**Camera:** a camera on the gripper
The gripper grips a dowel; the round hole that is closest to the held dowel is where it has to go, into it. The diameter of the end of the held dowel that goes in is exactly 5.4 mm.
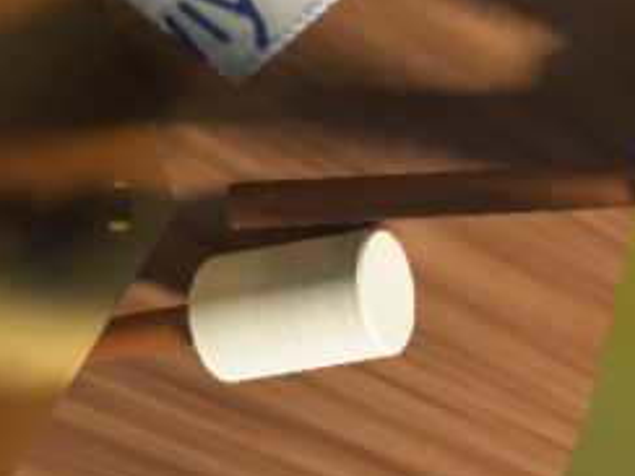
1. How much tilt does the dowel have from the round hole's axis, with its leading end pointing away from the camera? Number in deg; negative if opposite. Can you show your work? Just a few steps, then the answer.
Leading end at (234, 205)
30 mm back along its center line: (495, 191)
If it were straight, that would be at (495, 202)
The difference has a component of 0.7 px away from the camera
At about 1.6 px/mm, that's 0.7 / 1.6 = 0.4 mm
Its back end leans asin(0.4 / 30) = 1° that way, so its leading end points towards the camera
So: -1
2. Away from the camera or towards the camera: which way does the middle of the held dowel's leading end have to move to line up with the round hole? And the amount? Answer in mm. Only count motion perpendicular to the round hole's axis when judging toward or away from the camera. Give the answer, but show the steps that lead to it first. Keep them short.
Leading end at (234, 205), round hole at (119, 207)
Gap along the axis ≈ 12.1 mm
Pushed straight in, it lands at (127, 206)
Its miss has a component of 7.8 px away from the camera
Scale that way ≈ 4.43 px/mm
Offset = 7.8 / 4.43 = 1.8 mm
So: 1.8 mm towards
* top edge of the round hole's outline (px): (120, 182)
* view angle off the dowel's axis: 69°
